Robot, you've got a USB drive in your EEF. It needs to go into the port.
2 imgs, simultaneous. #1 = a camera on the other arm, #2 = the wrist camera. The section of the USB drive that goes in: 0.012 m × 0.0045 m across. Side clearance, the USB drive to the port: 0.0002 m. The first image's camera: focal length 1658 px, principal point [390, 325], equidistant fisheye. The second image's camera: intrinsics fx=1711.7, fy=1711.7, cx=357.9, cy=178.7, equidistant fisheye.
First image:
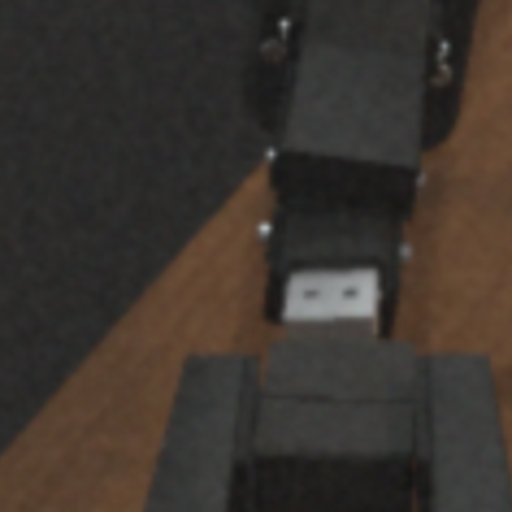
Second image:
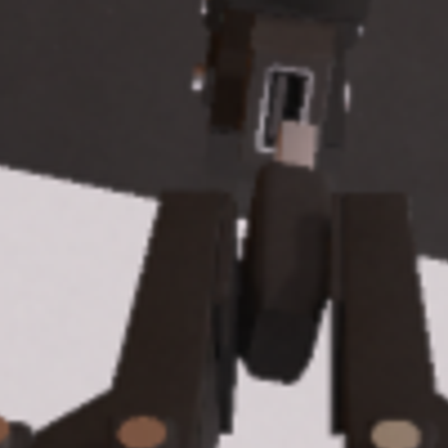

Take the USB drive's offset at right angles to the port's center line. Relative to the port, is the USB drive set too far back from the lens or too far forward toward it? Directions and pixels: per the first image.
Too far forward toward the lens, 1.0 mm.
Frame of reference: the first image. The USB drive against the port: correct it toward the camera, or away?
away
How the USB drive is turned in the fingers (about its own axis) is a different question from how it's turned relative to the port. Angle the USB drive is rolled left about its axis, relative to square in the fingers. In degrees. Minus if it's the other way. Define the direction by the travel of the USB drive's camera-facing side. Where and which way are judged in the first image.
12
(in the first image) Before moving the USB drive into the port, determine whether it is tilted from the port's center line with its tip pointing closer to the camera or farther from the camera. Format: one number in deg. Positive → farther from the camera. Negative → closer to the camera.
0
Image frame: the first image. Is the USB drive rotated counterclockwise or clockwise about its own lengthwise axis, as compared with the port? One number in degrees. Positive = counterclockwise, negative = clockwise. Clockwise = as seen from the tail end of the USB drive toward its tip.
-4
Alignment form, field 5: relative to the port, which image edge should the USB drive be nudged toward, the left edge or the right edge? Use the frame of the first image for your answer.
Right edge
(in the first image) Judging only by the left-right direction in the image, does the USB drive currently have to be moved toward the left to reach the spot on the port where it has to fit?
No
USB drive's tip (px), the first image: [329, 330]
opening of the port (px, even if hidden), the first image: [343, 374]
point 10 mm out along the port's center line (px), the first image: [347, 332]
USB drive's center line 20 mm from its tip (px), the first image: [338, 254]
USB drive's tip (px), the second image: [289, 159]
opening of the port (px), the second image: [284, 111]
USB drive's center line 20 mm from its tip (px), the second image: [285, 248]
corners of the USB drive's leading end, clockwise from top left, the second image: [281, 118], [316, 124], [297, 199], [264, 193]
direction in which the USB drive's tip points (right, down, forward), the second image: [0.00, -0.55, 0.84]
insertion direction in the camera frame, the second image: [-0.01, -0.55, 0.83]
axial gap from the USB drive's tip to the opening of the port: 8.4 mm
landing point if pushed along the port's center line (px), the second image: [291, 126]
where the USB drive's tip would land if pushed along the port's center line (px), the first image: [326, 366]
